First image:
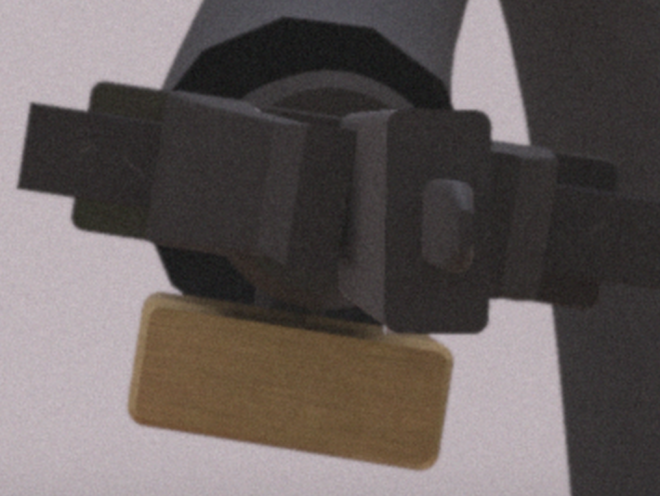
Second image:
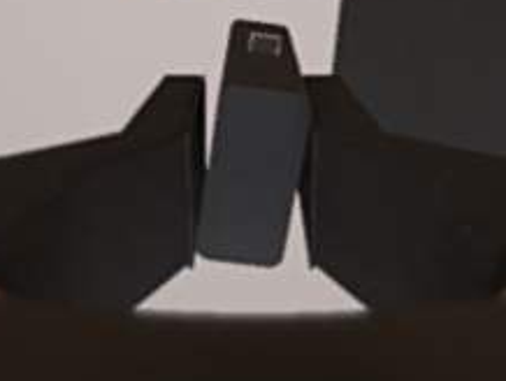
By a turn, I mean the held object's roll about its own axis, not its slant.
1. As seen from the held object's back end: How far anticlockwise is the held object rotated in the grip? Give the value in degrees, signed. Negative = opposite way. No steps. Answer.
-8

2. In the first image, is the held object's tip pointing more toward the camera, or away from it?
Toward
